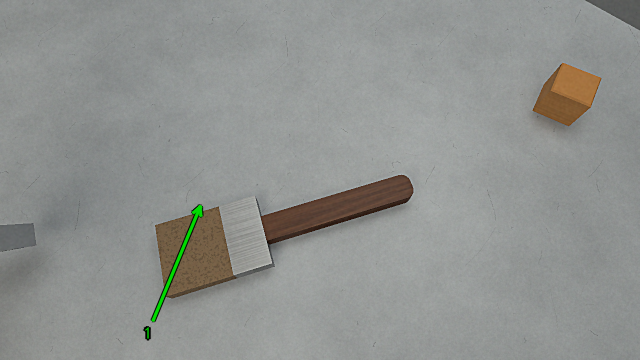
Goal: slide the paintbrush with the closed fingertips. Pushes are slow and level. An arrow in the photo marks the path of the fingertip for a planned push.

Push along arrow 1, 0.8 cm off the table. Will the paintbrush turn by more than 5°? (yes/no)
yes
